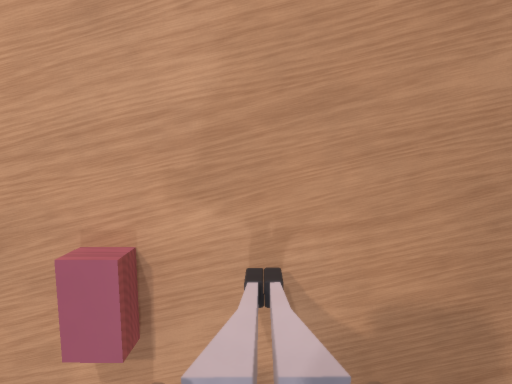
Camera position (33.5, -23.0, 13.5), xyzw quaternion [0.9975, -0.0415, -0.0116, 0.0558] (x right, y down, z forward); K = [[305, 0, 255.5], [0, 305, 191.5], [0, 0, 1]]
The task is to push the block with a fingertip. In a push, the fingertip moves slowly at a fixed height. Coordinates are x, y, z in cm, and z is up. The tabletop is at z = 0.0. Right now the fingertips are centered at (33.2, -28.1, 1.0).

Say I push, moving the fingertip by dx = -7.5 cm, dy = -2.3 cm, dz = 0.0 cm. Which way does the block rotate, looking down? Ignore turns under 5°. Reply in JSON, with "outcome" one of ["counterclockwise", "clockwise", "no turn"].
{"outcome": "clockwise"}
